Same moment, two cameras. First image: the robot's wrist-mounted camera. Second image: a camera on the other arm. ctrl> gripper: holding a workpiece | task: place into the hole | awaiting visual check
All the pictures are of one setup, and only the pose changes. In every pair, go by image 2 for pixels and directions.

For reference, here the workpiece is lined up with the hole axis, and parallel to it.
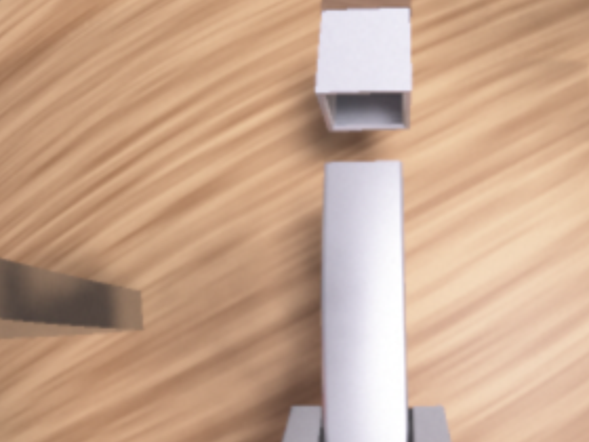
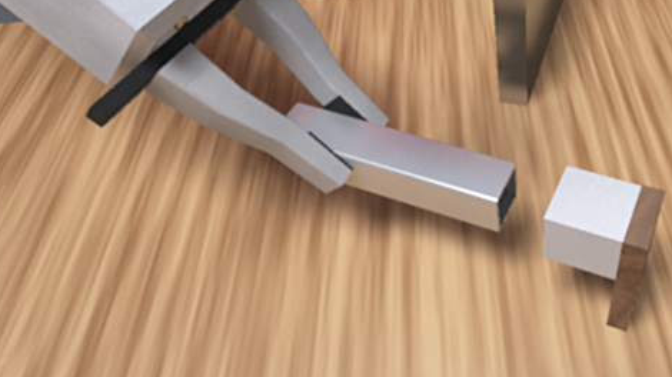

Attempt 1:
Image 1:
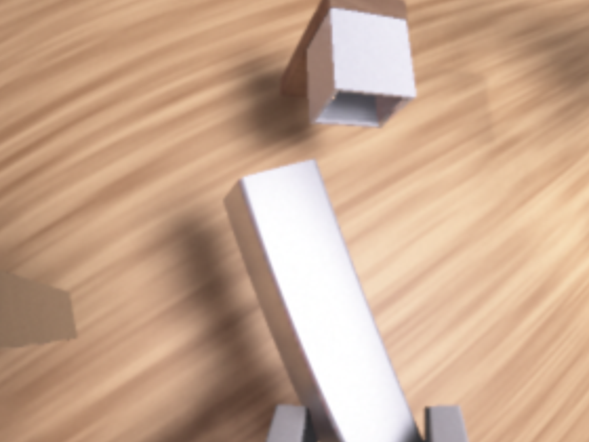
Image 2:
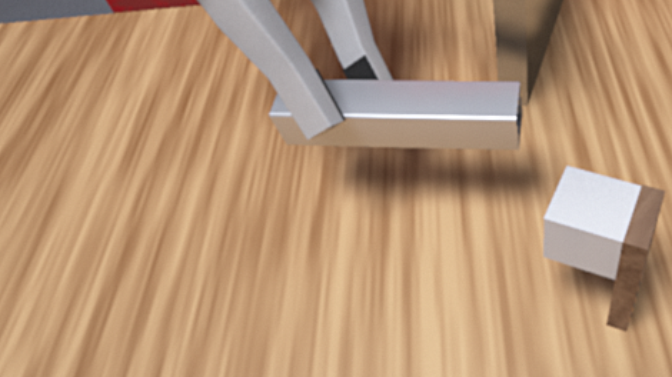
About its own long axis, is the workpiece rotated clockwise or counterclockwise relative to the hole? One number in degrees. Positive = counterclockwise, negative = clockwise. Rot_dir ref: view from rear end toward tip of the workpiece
-5
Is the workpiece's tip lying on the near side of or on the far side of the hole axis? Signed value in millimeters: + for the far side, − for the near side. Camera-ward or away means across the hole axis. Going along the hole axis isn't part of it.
11.1
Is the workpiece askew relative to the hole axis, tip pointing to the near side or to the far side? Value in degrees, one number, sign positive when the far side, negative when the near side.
9
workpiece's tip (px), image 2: x=519, y=116
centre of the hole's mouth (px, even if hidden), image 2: x=555, y=211

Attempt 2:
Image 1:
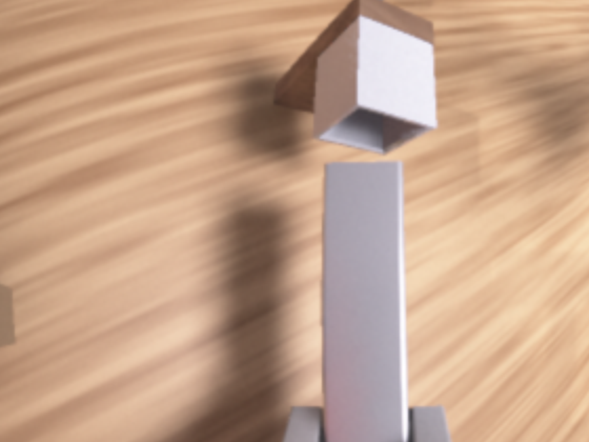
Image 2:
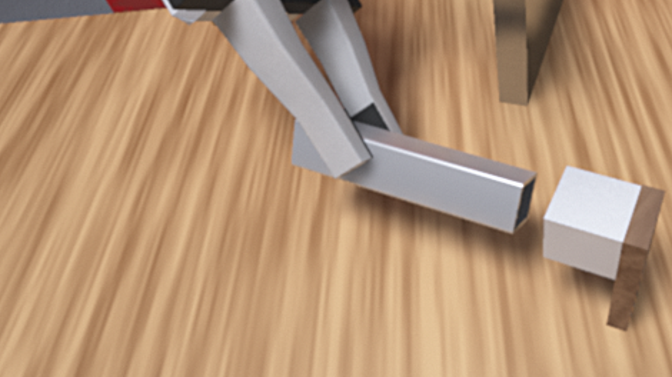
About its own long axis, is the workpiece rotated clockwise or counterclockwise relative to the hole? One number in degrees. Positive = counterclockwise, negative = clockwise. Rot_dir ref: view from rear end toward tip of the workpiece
36
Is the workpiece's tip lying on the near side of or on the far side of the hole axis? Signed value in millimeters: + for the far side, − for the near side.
1.9
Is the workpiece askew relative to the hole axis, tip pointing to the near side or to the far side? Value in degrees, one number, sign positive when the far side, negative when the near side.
0
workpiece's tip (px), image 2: x=525, y=202
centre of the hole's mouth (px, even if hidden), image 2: x=555, y=211

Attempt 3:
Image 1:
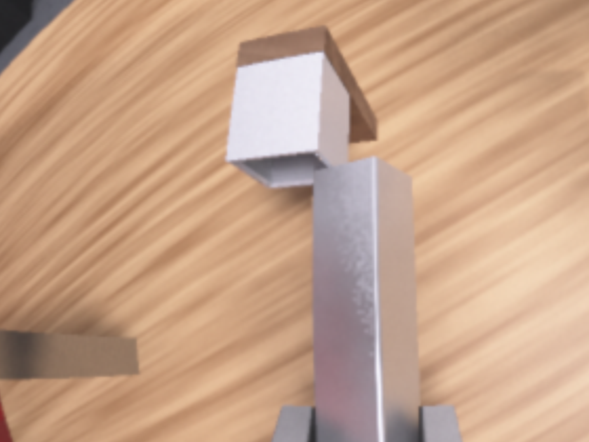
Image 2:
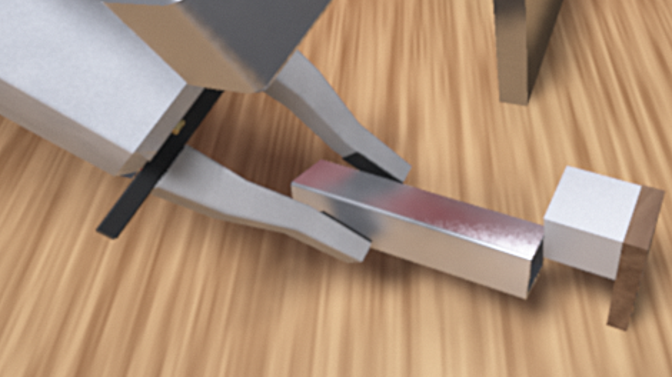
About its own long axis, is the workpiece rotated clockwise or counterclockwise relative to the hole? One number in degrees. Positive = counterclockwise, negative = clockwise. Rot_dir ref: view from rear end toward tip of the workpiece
19
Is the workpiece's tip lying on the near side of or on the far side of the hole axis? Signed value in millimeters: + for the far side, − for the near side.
-3.6
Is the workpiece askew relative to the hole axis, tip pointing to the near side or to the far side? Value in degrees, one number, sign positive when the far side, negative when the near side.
0
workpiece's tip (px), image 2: x=537, y=262
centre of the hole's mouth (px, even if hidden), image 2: x=555, y=211

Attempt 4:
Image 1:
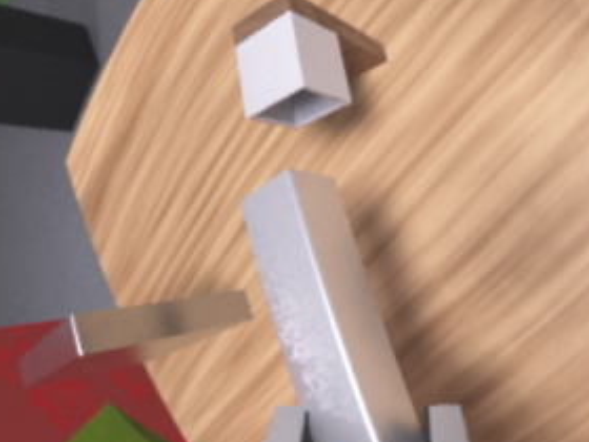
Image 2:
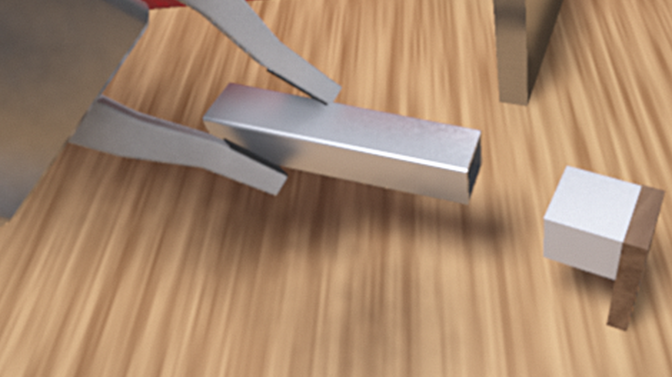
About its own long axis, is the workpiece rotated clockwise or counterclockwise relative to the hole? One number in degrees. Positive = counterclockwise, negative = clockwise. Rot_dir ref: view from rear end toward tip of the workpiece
0
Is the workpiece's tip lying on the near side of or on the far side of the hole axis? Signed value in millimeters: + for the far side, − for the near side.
-16.2
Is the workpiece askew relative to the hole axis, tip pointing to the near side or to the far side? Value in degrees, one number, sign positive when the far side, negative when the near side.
8
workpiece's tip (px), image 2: x=474, y=168
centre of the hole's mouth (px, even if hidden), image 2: x=555, y=211
